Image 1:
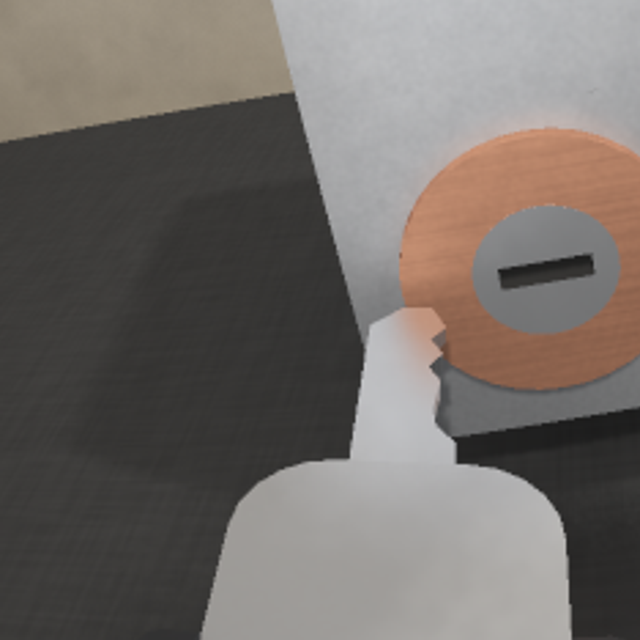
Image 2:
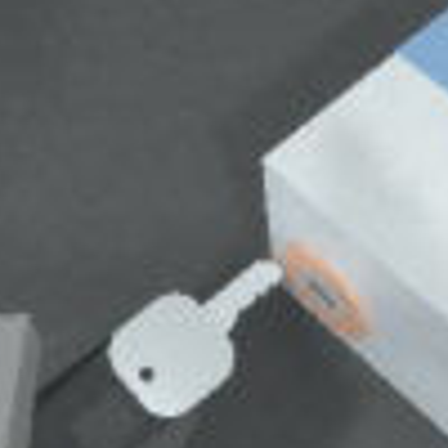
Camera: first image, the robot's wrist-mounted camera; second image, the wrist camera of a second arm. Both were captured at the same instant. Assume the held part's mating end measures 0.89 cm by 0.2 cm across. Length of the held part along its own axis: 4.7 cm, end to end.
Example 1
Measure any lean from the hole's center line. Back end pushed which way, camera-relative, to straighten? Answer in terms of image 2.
Toward the camera.
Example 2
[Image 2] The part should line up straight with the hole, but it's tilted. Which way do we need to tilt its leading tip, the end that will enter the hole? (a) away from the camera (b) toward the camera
a
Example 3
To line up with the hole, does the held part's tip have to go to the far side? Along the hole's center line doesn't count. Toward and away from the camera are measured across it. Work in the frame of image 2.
no
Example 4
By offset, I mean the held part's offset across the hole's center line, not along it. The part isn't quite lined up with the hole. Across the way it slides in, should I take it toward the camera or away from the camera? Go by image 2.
toward
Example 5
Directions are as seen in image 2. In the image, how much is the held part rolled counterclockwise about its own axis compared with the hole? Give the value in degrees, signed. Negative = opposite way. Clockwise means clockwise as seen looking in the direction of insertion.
-11
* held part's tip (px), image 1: (418, 315)
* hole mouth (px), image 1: (546, 271)
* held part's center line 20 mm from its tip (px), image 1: (403, 462)
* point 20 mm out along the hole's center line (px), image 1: (567, 395)
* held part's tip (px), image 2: (278, 268)
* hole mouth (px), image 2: (322, 294)
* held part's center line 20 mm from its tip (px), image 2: (217, 318)
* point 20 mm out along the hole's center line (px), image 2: (262, 346)
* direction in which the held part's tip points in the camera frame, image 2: [0.74, -0.61, 0.28]
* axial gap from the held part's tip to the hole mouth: 2.1 mm
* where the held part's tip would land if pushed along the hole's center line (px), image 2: (285, 263)
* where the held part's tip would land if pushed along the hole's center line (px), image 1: (418, 303)
